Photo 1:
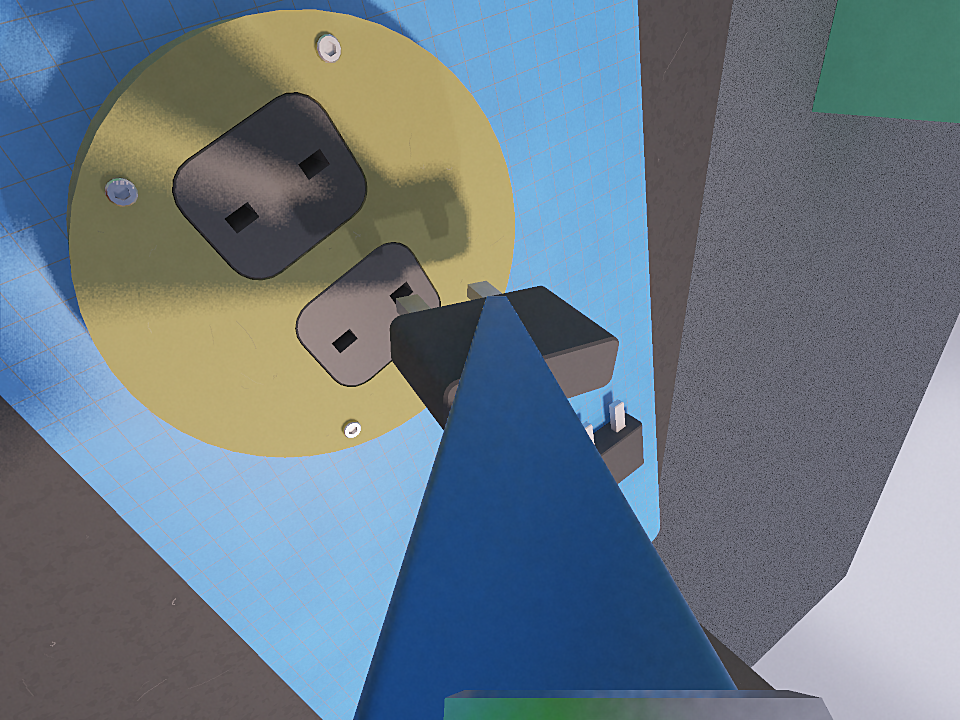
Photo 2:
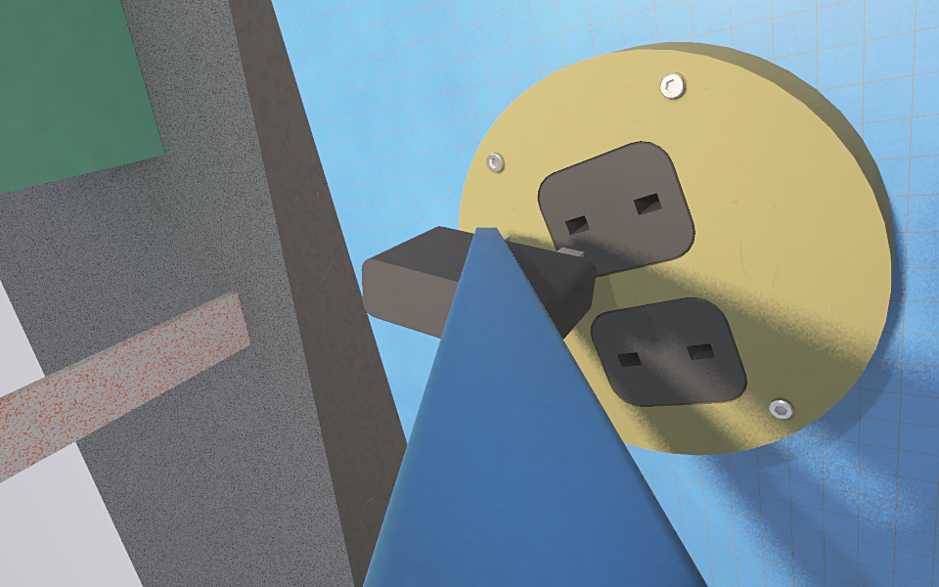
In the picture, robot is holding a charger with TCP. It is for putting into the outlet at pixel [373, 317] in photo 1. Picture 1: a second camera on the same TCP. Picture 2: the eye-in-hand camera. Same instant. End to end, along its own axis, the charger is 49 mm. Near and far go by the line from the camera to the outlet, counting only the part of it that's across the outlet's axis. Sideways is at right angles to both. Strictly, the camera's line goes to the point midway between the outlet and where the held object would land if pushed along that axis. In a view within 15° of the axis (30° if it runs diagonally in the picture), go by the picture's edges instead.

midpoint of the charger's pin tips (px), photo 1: [442, 294]
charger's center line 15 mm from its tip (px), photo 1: [466, 318]
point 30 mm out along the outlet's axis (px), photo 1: [422, 356]
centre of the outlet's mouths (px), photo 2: [610, 215]
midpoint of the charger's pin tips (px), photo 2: [535, 247]
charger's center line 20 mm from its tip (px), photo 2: [504, 269]
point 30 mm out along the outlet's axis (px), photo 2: [563, 252]
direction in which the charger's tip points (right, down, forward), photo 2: [0.48, -0.34, 0.80]
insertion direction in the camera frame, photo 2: [0.56, -0.40, 0.72]
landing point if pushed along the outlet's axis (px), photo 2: [558, 231]
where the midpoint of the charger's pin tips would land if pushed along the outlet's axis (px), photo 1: [417, 279]

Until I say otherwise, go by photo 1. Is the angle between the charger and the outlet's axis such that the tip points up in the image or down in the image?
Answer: up

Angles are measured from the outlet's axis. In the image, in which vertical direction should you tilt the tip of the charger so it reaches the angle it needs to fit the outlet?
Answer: Down

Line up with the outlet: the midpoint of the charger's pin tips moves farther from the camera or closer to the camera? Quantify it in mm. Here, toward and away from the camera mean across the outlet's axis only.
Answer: 5.2 mm closer

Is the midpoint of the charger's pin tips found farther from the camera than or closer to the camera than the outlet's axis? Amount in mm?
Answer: 5.2 mm farther

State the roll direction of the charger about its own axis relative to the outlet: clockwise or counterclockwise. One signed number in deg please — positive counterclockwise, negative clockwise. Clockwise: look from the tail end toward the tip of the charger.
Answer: -28
